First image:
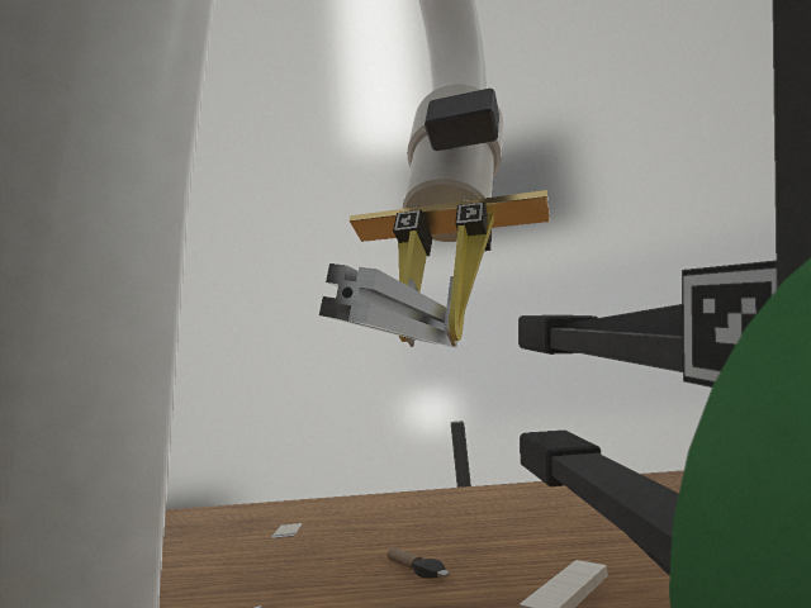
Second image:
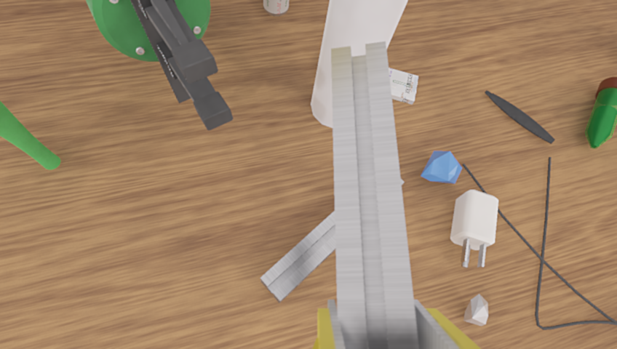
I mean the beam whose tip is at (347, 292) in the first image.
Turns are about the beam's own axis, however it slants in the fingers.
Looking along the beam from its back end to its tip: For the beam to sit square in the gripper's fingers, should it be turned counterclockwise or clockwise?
Clockwise
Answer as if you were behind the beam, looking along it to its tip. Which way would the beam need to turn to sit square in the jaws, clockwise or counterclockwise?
Clockwise
